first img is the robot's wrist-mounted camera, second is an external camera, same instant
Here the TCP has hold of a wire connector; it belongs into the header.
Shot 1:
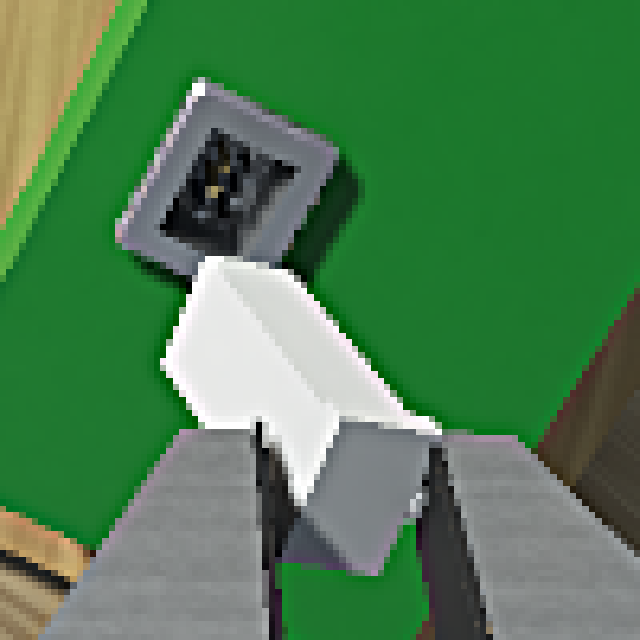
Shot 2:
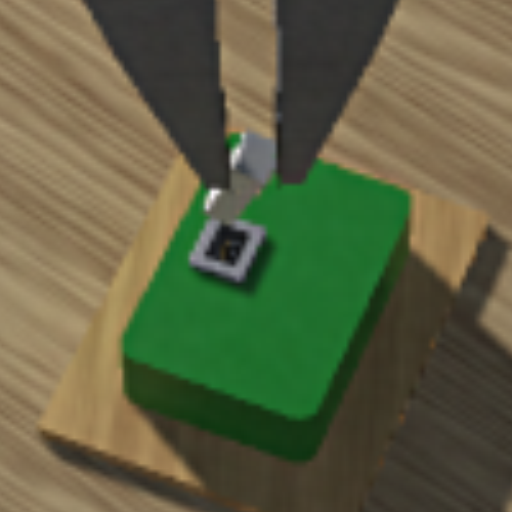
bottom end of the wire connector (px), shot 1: (224, 315)
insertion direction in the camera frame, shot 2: [0.02, 0.58, 0.82]
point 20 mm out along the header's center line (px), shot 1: (241, 292)
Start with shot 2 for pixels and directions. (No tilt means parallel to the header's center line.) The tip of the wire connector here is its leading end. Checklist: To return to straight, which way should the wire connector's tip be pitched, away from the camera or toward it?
The tip should be pitched 8° toward the camera.
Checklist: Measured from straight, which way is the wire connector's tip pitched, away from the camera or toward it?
The tip is pitched 8° away from the camera.
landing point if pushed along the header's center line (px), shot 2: (223, 253)
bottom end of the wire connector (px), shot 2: (222, 204)
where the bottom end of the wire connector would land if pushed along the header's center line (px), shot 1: (213, 226)
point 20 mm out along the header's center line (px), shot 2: (226, 192)
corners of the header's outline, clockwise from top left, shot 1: (213, 127), (298, 169), (241, 271), (157, 230)
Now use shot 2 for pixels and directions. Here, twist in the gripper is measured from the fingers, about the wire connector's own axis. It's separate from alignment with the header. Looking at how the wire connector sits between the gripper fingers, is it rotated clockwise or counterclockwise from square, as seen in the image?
Clockwise
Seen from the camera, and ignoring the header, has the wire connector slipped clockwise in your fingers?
Yes
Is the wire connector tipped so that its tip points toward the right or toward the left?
Its tip points toward the left.
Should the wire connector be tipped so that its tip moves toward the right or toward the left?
Its tip should move toward the right.
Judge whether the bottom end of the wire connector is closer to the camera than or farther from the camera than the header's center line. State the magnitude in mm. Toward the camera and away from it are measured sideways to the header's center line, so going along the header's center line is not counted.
closer, 2.1 mm
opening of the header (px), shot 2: (227, 244)
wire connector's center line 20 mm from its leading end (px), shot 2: (252, 162)
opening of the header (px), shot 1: (227, 200)
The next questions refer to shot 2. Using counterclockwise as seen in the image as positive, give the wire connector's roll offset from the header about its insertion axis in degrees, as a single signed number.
7
